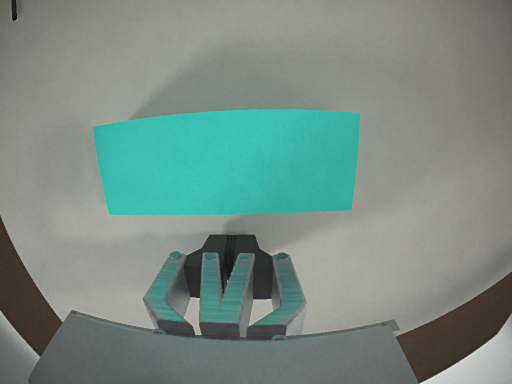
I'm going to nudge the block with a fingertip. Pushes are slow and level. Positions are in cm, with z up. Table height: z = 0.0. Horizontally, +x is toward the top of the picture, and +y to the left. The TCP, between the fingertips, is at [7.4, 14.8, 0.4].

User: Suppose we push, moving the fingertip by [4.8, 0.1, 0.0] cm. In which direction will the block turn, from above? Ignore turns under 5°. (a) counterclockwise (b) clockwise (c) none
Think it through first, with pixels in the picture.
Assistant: The push goes from [232, 250] to [226, 157].
In the picture, it goes mostly up.
The center of mass is at [223, 157]. Projected to the push's height, it's at [226, 153].
The push's line passes through the center of mass.
Pushing up, through the center of mass, slides it with almost no turn.
Answer: c

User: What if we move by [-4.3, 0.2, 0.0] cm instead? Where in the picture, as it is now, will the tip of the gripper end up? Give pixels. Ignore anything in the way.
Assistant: [233, 306]
